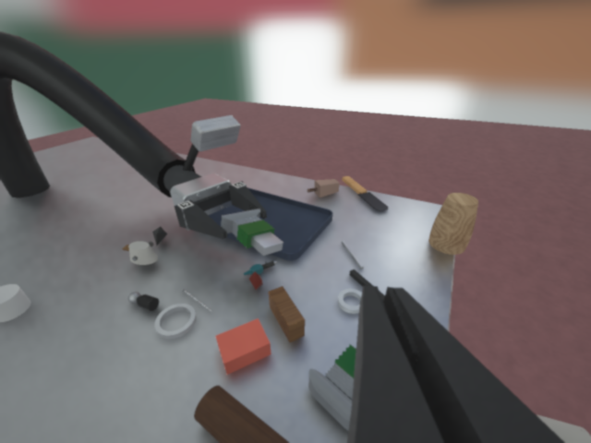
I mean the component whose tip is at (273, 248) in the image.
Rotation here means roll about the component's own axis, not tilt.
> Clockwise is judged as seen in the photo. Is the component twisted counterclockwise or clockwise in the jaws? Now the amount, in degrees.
clockwise, 11 degrees

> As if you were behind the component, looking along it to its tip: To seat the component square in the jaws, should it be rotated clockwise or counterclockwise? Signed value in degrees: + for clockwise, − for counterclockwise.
11
